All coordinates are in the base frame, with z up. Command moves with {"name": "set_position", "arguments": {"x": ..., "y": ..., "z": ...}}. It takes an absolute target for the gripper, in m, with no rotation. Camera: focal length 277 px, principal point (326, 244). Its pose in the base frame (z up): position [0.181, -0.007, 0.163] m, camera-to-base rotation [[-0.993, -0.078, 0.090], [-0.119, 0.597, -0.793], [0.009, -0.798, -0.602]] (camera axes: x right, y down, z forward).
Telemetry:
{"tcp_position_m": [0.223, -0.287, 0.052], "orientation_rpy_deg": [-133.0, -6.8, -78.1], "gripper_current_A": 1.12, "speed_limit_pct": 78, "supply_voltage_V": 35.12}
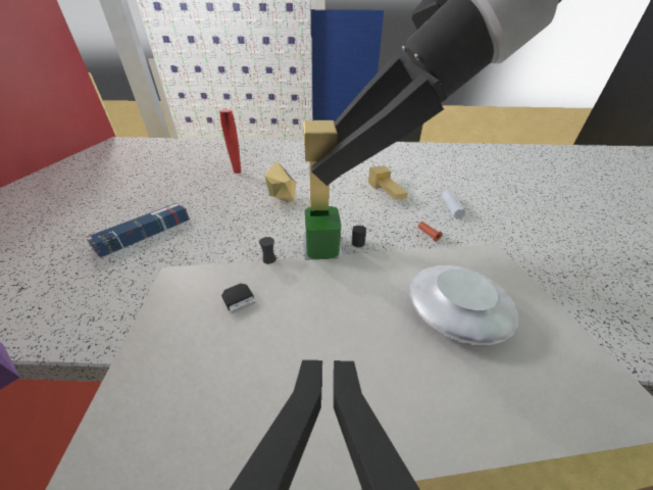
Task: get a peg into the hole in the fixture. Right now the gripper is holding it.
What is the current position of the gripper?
[0.223, -0.287, 0.052]
